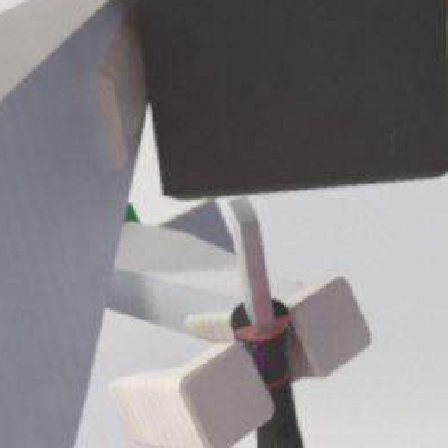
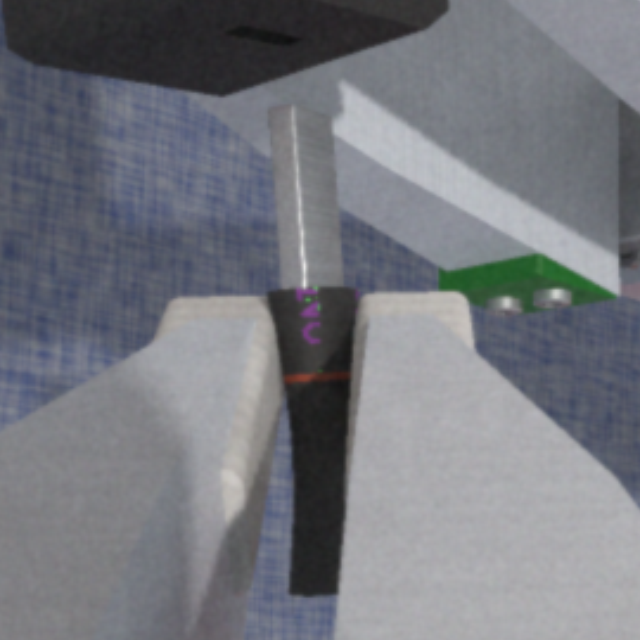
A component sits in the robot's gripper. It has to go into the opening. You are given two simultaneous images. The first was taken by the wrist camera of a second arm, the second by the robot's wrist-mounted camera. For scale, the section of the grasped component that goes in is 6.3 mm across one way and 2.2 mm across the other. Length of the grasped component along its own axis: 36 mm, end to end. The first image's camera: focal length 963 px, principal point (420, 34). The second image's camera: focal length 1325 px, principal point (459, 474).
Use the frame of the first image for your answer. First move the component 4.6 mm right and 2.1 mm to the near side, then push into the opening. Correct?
No. Tilt the component's back end 2° left, pivoting on its tip. Turn it 16° counterclockwise, as seen from its back end. Then make that move, and slide it straight in.
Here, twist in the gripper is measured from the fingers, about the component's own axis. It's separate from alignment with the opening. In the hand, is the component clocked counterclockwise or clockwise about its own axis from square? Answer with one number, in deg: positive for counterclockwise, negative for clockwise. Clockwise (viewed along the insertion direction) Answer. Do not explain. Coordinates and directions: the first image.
+24
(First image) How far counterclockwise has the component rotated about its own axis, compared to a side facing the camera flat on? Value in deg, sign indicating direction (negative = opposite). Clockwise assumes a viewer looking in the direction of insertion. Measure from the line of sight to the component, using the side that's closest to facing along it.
-8
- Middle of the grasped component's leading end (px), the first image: (242, 209)
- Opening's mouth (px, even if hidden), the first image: (281, 151)
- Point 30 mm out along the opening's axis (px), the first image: (305, 394)
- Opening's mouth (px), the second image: (263, 38)
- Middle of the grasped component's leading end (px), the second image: (300, 112)
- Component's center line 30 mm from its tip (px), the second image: (328, 506)
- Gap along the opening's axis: 7.0 mm
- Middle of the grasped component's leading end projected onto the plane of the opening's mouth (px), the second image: (291, 18)
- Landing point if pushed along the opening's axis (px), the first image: (235, 149)
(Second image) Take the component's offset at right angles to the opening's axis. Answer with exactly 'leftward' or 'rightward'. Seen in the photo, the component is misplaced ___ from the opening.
rightward
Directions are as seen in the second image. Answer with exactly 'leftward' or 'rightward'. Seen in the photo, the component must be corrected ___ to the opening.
leftward
